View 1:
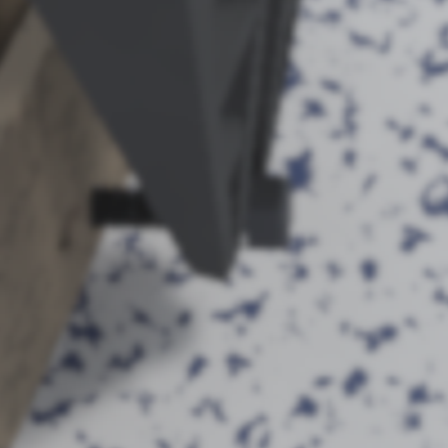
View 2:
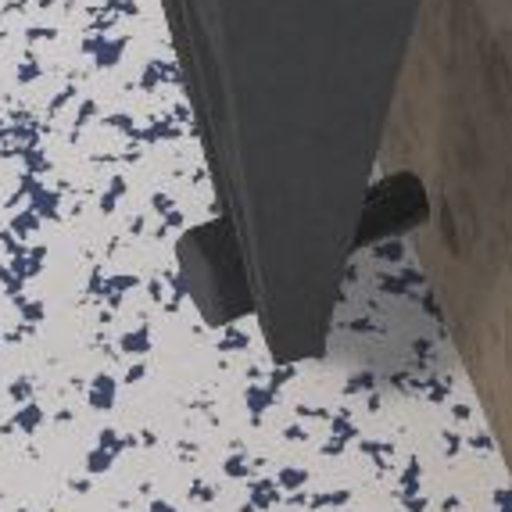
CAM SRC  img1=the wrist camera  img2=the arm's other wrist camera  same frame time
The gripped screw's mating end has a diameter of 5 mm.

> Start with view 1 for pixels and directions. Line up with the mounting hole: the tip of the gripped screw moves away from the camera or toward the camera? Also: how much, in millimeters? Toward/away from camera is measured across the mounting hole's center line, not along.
Away, 5 mm
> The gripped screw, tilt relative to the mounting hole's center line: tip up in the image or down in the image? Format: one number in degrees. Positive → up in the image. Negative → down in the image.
-12
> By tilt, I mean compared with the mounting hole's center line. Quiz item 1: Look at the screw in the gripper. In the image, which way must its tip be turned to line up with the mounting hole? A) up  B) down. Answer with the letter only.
A
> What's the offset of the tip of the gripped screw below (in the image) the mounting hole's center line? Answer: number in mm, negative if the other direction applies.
-3
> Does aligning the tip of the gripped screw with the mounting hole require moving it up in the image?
No
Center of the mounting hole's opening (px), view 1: (69, 227)
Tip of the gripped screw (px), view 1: (92, 206)
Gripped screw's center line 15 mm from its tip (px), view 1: (233, 212)
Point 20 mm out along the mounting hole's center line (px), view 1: (246, 274)
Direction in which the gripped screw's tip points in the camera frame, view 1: [-1.00, -0.03, 0.09]
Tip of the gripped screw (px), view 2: (416, 196)
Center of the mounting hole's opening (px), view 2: (446, 224)
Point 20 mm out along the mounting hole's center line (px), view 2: (229, 284)
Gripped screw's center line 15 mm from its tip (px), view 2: (259, 257)
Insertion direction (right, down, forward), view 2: [0.95, -0.29, 0.14]
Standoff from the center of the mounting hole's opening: 3 mm
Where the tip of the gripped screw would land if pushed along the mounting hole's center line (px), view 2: (449, 187)
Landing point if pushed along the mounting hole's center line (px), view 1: (65, 199)
